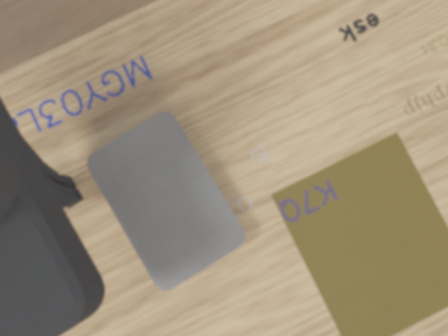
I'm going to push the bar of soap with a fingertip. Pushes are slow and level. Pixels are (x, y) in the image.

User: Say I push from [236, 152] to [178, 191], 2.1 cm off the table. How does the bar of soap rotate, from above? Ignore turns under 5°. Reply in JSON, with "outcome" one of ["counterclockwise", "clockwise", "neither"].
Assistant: {"outcome": "neither"}

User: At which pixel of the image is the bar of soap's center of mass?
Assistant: [167, 200]

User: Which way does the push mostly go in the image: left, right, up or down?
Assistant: left
